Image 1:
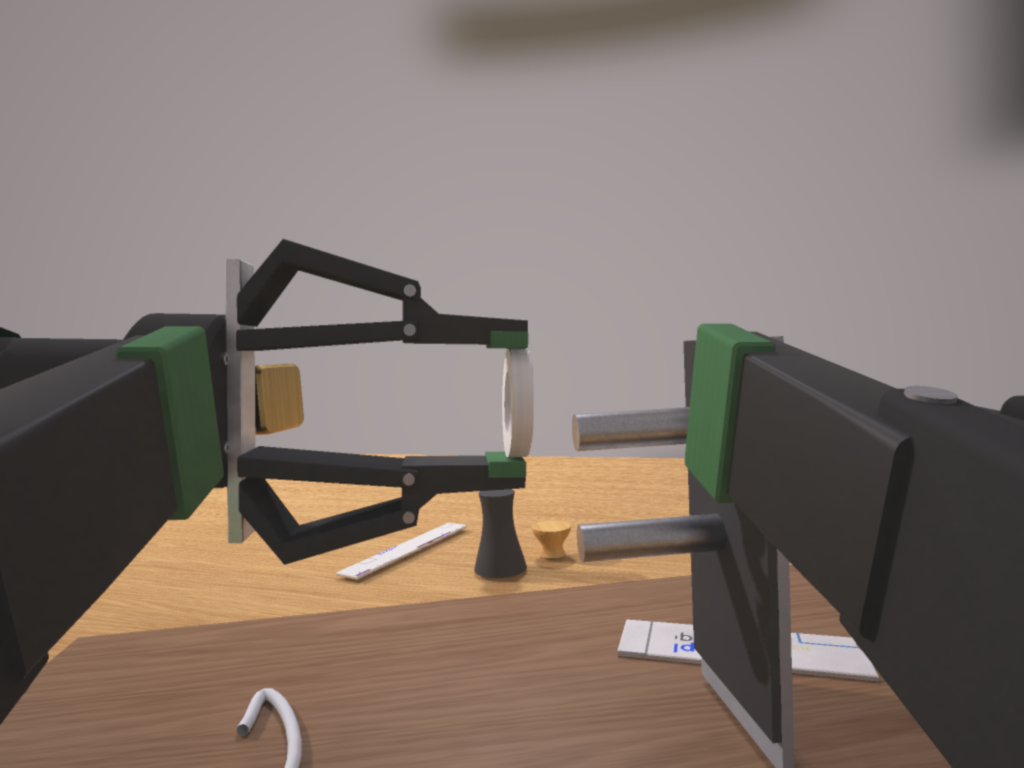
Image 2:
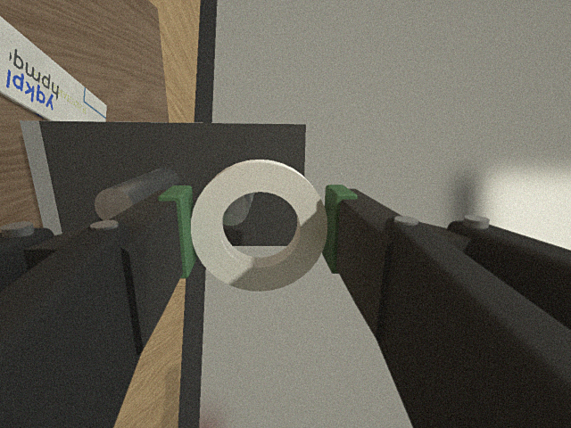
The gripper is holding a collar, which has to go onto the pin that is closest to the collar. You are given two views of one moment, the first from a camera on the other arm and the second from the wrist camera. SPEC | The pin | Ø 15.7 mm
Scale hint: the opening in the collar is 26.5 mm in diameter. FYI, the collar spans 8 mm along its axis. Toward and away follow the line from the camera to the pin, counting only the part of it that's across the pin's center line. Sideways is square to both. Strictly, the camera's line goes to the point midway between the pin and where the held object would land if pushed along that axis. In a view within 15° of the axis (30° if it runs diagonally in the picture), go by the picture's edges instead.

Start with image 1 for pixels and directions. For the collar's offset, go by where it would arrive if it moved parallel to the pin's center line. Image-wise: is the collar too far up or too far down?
Too far up
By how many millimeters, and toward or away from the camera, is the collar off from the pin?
2 mm toward the camera.
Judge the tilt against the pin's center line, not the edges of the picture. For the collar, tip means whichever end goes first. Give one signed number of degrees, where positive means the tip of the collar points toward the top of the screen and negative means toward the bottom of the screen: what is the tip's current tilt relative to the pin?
-4
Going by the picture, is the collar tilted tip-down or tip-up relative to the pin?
tip-down
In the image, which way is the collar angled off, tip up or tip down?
Tip down
